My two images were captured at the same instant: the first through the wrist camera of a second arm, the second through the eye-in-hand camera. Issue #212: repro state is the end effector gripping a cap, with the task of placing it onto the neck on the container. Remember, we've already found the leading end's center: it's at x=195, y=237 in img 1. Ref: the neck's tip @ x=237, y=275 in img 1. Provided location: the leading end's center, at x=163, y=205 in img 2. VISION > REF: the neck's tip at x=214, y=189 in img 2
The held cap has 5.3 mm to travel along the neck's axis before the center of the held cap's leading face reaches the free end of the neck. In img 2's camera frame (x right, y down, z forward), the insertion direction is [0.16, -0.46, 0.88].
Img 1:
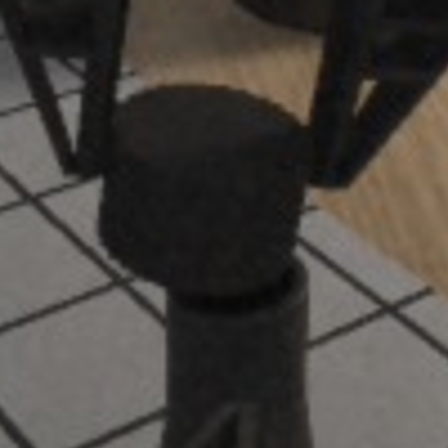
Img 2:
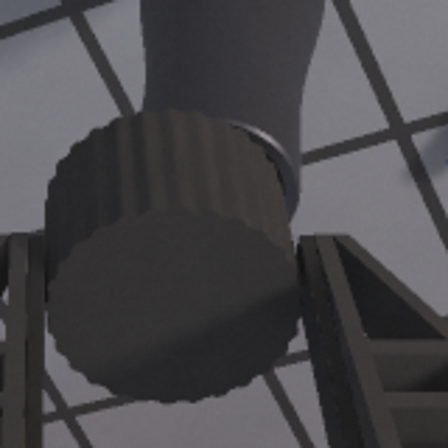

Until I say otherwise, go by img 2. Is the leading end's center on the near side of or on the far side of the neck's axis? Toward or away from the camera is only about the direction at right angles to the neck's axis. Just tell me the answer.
Near side
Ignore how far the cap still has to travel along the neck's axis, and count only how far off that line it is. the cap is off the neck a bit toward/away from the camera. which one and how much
toward, 1 mm
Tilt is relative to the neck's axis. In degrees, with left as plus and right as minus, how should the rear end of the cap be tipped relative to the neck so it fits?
+8.8°
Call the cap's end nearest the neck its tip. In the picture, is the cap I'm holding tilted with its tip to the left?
Yes
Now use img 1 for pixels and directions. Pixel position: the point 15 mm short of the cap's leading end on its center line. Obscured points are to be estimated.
x=213, y=133
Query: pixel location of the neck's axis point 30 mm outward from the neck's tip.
x=238, y=63
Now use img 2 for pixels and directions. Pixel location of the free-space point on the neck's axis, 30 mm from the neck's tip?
x=195, y=397
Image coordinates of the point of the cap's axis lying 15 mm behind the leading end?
x=174, y=307
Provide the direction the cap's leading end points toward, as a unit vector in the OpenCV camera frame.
[0.00, -0.47, 0.88]
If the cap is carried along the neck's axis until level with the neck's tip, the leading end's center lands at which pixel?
x=167, y=174
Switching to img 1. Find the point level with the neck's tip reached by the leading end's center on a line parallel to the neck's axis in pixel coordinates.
x=196, y=272
